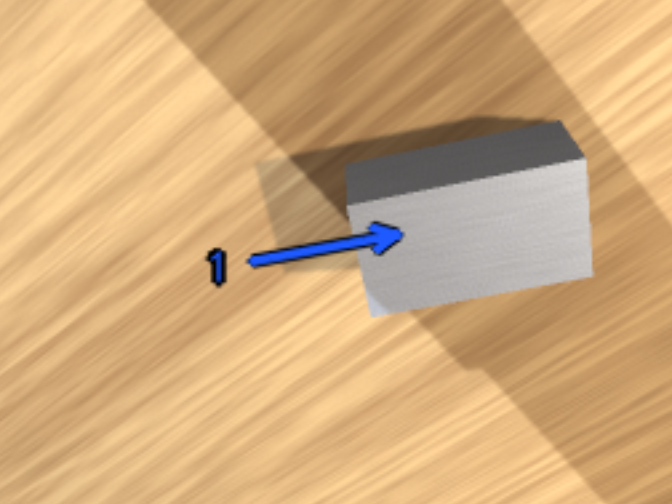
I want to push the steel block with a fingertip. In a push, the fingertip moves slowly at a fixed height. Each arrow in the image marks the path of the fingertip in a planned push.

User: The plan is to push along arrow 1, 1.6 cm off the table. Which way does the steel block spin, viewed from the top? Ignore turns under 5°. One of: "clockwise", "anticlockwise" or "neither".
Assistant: neither
